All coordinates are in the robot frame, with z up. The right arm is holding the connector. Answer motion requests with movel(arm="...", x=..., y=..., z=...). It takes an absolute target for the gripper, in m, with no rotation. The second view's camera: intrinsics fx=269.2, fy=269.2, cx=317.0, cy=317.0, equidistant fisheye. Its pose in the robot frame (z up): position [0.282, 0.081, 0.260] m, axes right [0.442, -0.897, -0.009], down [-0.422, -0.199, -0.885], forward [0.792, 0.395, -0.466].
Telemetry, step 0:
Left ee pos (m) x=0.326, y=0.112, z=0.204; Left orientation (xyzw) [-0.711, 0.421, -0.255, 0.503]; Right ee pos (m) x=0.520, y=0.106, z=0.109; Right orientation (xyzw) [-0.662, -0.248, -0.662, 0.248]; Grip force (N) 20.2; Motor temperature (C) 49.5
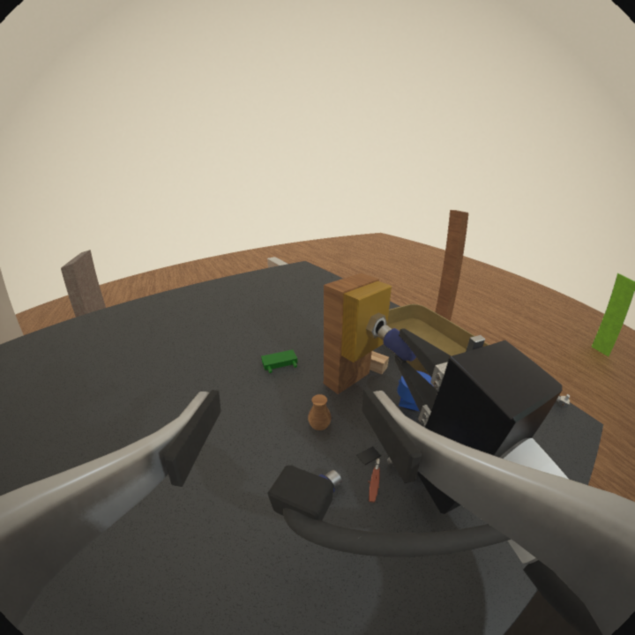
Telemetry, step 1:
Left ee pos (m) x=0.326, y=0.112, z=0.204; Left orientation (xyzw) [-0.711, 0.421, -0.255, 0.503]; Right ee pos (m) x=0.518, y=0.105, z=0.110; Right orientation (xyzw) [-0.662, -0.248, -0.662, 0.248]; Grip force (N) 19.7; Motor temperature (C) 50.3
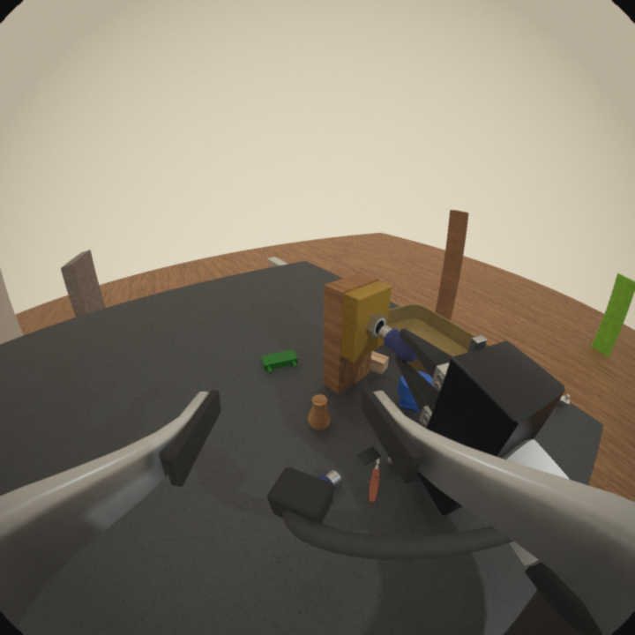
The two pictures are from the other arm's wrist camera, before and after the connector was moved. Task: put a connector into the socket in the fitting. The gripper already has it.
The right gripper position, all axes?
x=0.518, y=0.105, z=0.110

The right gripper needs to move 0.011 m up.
movel(arm="right", x=0.518, y=0.105, z=0.121)
